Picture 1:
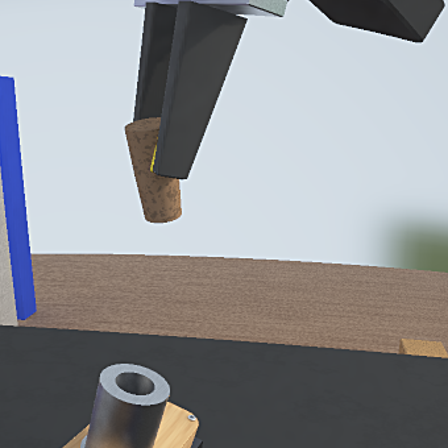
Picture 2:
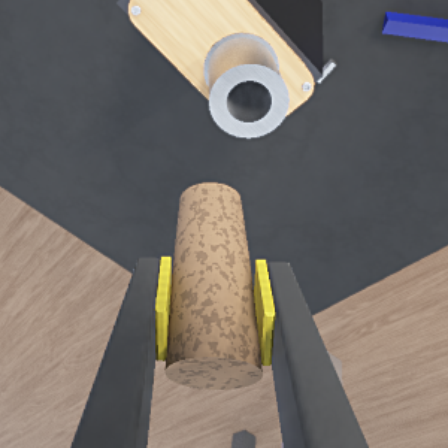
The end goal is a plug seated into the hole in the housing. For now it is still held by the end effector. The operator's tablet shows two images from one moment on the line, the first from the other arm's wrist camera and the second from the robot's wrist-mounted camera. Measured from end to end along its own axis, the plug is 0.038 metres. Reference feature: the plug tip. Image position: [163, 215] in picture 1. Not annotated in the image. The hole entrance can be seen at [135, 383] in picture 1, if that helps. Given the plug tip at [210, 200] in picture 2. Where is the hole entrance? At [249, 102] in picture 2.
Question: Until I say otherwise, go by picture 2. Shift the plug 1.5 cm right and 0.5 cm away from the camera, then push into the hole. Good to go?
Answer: Not yet. Swing the plug's tail end 3 deg right and 22 deg towards the camera, pivoting on its tip. Then make that move, and push it straight in.
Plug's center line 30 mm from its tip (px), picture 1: [151, 144]
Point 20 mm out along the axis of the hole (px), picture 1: [145, 343]
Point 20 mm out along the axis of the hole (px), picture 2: [254, 124]
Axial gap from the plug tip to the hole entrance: 7.0 cm
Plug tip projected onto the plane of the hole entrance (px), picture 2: [207, 96]
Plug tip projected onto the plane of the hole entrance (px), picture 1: [128, 362]
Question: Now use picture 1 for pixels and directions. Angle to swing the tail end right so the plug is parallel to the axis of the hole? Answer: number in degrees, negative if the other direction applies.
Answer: 19
